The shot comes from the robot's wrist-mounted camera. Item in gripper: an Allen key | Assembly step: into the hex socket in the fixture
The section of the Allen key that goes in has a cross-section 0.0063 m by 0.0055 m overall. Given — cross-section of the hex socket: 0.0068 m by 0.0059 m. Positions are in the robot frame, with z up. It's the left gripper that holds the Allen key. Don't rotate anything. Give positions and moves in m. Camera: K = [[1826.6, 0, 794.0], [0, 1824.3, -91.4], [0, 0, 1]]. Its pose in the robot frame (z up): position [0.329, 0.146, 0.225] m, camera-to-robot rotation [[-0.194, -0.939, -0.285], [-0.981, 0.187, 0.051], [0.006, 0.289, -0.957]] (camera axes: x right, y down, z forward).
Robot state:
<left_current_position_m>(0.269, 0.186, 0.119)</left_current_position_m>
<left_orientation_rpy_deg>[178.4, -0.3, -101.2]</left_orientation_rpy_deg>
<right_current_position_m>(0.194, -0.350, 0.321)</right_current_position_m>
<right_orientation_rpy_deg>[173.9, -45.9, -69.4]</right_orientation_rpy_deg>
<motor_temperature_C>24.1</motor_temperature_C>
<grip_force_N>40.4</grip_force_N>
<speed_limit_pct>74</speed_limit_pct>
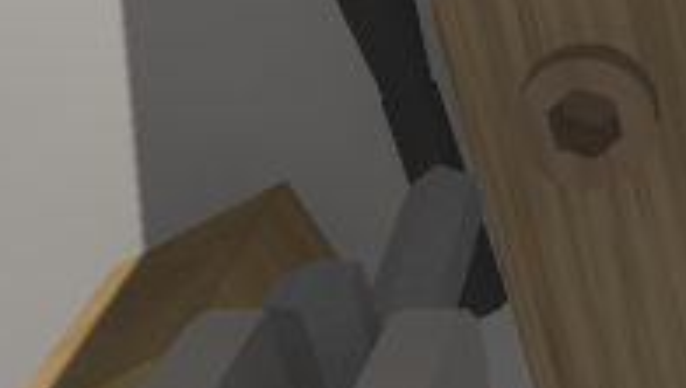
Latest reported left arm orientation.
[178.4, -0.3, -101.2]
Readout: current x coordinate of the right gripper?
0.194
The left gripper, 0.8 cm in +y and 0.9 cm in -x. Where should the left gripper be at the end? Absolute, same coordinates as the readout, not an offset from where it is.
(0.260, 0.194, 0.119)
